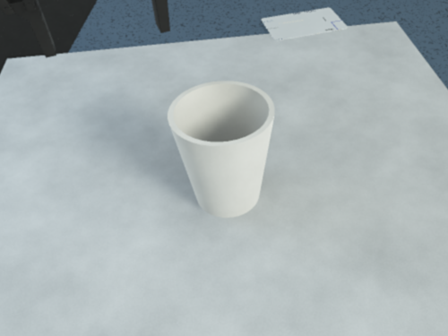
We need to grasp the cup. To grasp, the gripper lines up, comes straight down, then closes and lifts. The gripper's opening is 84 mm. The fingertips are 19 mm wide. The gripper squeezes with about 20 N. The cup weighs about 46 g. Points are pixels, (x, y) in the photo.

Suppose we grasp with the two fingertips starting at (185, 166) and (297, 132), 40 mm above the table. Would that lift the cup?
No.
